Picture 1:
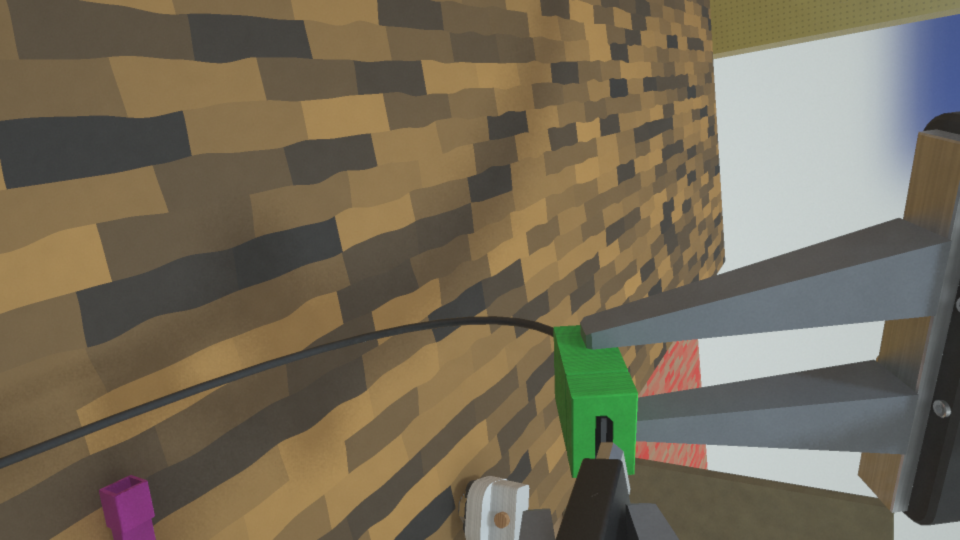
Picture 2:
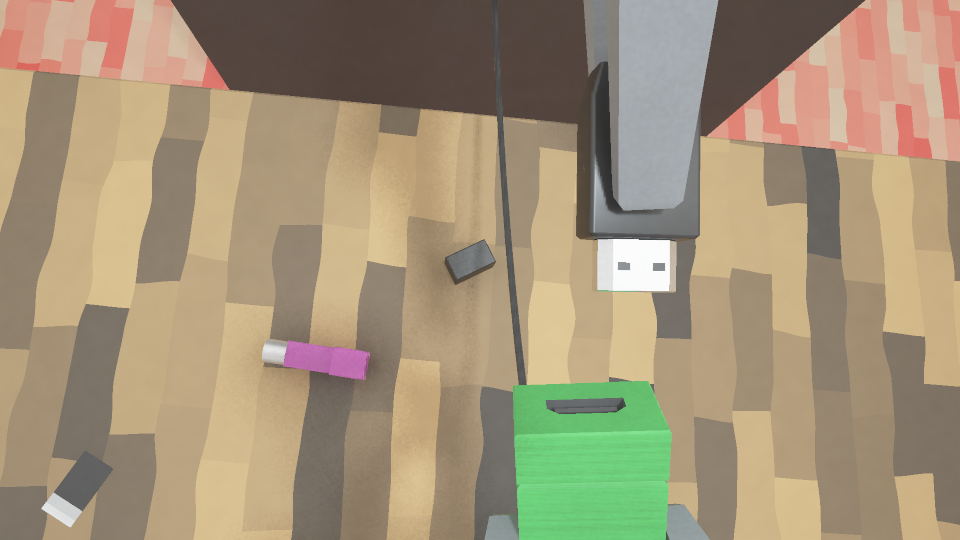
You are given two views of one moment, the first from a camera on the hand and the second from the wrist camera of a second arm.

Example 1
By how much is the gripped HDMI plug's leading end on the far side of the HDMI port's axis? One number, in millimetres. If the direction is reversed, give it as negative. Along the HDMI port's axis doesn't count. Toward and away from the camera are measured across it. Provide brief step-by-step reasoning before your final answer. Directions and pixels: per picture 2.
Picture 2: tip at [635, 292], HDMI port at [585, 405]
Picture 1: tip at [616, 469], HDMI port at [604, 437]
Let g be the gap along the axis, d the offset away from picture 2's camera, and s the offset to the right in picture 2
s ≈ 8.3 mm
In picture 2 it looks 19.3 mm out along the axis: 0.84 g + 0.54 d - 0.02 s = 19.3
In picture 1 it looks 0.6 mm across the axis (right is positive): -0.91 d + 0.41 s = 0.6
Solving: g = 21.2 mm, d = 3.1 mm
=> 3.1
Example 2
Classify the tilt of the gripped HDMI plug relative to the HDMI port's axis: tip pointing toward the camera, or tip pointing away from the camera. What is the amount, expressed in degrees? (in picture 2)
22° toward
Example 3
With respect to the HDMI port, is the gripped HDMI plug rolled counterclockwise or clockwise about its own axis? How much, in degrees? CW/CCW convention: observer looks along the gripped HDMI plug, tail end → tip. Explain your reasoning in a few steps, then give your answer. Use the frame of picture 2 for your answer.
Across its tip, its midline runs from [596, 291] to [674, 292]
Matched to the HDMI port, that would run from [594, 291] to [677, 292]
So it's rolled about 11° counterclockwise
=> 11° counterclockwise
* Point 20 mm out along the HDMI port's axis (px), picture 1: [621, 495]
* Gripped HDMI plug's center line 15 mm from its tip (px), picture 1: [604, 516]
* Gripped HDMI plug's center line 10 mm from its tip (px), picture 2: [636, 233]
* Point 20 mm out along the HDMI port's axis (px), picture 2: [585, 304]
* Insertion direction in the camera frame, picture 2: [0.06, 0.94, 0.34]
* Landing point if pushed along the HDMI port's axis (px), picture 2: [632, 399]
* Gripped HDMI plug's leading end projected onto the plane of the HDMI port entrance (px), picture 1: [598, 410]
